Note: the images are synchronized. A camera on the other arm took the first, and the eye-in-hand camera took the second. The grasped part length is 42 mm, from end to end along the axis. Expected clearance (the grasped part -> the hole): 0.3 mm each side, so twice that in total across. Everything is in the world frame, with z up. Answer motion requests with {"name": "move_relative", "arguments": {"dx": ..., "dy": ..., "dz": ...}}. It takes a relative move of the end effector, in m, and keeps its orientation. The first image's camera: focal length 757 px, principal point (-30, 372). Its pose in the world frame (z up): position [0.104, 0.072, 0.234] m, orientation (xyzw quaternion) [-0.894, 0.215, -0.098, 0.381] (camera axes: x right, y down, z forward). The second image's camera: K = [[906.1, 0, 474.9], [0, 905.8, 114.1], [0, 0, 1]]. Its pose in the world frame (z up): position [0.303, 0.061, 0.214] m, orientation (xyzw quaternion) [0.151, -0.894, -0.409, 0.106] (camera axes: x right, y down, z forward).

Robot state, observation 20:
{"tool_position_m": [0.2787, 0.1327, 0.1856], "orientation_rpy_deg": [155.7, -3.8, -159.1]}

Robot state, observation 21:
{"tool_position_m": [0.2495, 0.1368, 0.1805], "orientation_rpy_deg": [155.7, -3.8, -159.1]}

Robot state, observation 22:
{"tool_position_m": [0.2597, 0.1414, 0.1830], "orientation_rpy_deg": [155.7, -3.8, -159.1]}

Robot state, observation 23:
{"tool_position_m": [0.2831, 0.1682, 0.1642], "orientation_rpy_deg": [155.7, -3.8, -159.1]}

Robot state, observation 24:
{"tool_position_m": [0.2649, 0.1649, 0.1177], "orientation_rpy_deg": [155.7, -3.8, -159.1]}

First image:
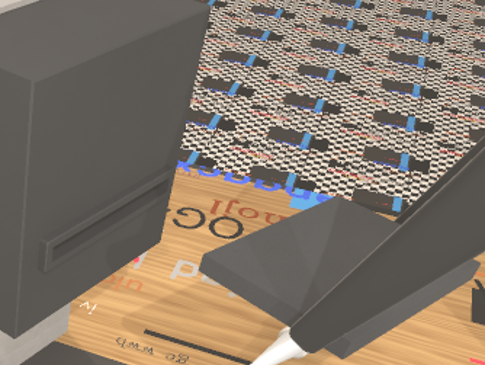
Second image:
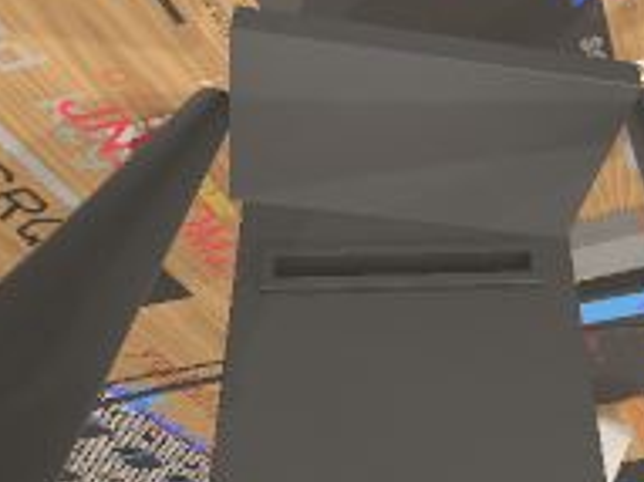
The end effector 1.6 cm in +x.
{"name": "move_relative", "arguments": {"dx": 0.0160, "dy": 0.0000, "dz": 0.0000}}
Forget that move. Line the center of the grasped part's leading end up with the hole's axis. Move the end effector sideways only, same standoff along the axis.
{"name": "move_relative", "arguments": {"dx": -0.0005, "dy": -0.0002, "dz": -0.0189}}
